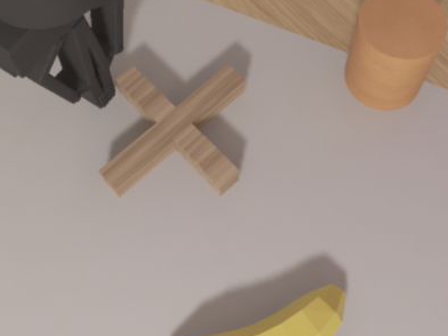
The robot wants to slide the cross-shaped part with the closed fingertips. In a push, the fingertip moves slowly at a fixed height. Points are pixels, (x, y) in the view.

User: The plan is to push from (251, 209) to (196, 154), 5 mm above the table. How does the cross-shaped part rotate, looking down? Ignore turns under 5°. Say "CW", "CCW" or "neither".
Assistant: neither
